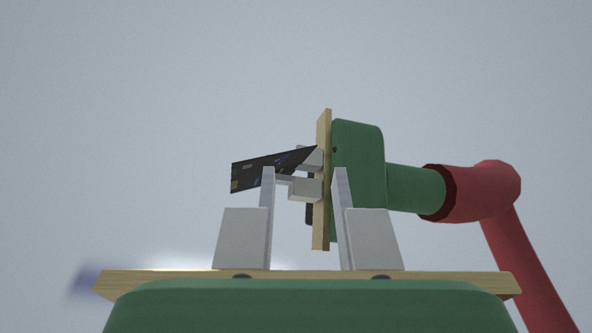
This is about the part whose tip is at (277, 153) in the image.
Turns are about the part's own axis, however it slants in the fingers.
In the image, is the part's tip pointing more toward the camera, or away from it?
toward

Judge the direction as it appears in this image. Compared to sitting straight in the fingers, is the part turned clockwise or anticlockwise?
anticlockwise
